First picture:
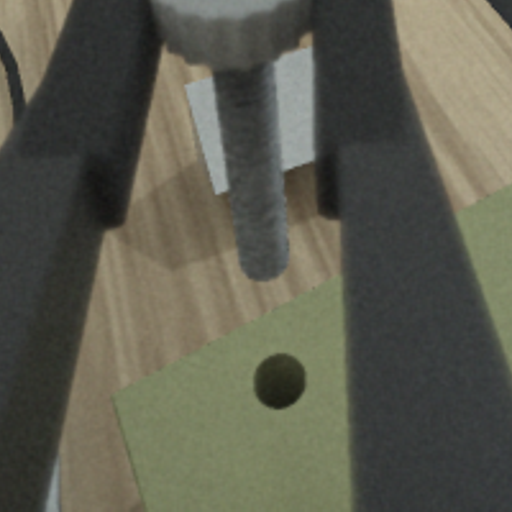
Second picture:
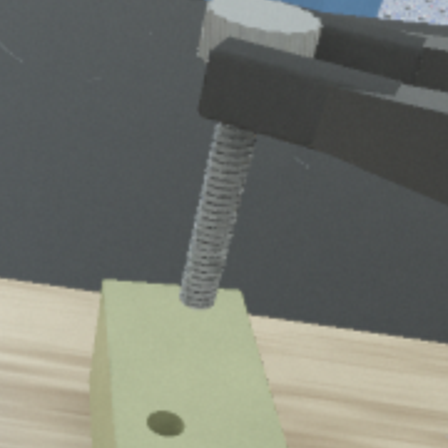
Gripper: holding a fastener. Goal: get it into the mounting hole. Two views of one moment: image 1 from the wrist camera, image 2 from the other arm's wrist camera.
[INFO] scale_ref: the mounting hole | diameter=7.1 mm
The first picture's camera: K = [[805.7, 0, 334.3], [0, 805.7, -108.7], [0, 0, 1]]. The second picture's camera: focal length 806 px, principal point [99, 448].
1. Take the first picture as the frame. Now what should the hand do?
It's lined up and straight, so slide it straight in.
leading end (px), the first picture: [264, 259]
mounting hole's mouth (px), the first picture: [279, 380]
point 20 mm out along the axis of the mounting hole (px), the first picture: [269, 291]
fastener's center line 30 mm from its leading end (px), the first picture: [242, 65]
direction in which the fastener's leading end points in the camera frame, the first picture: [0.02, 0.85, 0.53]
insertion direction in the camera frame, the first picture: [0.02, 0.85, 0.53]
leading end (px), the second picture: [196, 300]
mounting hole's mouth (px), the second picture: [165, 423]
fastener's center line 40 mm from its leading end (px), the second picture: [260, 29]
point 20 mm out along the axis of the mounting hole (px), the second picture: [186, 333]
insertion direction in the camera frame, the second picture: [-0.12, 0.72, 0.69]
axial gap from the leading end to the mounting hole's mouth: 26.7 mm
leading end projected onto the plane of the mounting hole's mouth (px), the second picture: [167, 424]
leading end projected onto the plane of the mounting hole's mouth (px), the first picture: [278, 383]
